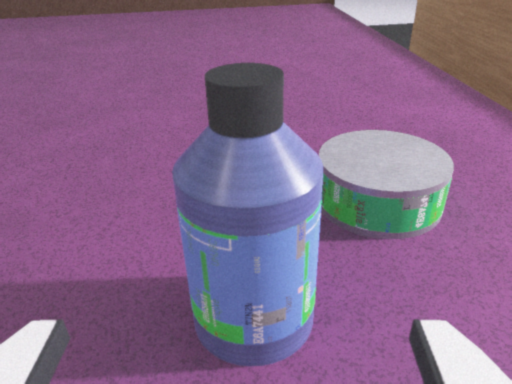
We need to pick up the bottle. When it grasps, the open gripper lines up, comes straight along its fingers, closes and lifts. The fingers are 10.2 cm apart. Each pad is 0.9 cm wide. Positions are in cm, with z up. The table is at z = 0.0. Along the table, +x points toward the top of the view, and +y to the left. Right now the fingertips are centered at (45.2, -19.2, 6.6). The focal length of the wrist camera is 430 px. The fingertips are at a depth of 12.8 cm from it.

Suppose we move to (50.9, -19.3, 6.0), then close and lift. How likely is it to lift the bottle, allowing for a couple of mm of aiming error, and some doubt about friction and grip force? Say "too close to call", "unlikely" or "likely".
likely
